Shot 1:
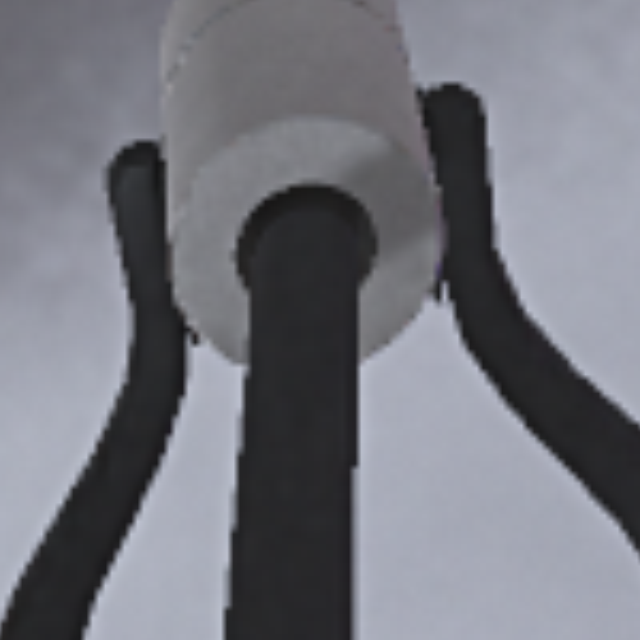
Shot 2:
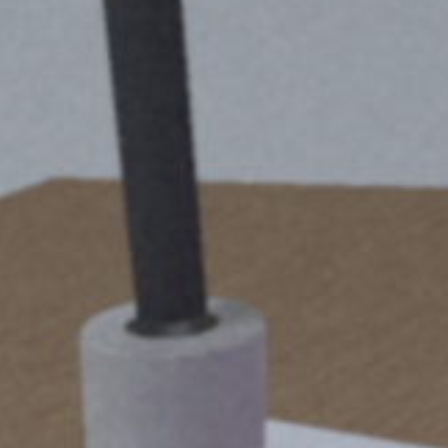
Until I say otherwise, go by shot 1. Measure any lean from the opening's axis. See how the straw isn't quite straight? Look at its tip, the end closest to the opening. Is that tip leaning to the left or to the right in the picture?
Right
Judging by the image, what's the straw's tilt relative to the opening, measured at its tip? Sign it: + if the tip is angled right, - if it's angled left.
3.9°
